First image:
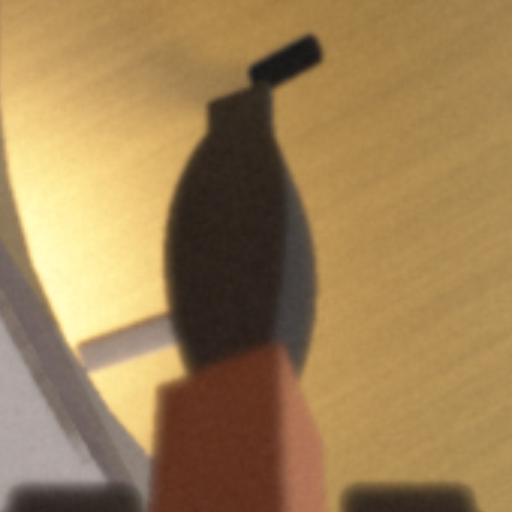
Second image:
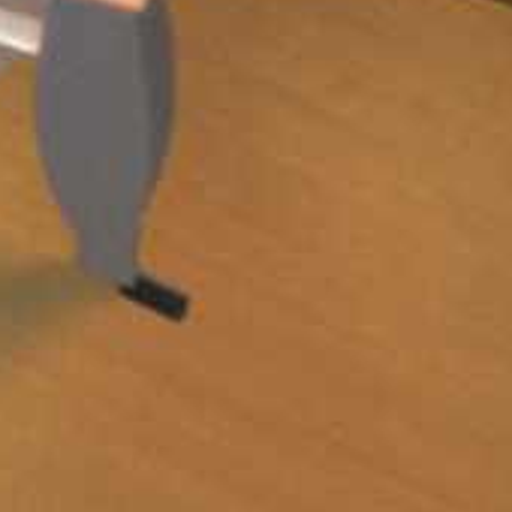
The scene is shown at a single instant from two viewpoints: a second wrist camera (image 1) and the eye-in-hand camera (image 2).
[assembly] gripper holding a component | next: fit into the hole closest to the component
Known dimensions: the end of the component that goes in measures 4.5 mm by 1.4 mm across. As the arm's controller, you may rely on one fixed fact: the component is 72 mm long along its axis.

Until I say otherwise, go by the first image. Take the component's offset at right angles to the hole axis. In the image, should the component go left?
No
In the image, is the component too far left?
Yes
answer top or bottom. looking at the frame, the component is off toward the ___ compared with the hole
bottom
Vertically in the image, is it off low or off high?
Low
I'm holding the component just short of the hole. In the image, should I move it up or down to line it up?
up
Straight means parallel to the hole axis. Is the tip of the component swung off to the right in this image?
Yes.
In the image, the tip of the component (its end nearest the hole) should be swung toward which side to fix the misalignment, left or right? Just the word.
left
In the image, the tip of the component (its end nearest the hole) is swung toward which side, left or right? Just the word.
right
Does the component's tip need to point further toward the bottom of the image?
Yes
